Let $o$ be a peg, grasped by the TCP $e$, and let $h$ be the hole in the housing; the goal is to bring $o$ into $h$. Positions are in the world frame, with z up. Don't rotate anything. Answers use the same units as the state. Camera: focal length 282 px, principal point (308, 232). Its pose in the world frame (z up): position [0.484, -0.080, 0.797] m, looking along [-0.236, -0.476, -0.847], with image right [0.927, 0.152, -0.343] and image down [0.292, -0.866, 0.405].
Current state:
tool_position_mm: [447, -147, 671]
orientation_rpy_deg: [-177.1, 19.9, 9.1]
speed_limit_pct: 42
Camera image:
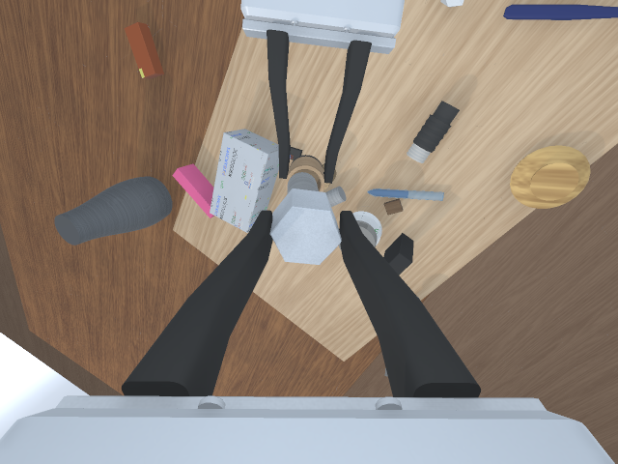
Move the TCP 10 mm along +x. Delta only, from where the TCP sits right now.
[10, 0, 0]

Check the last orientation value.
[-177.1, 19.9, 9.1]
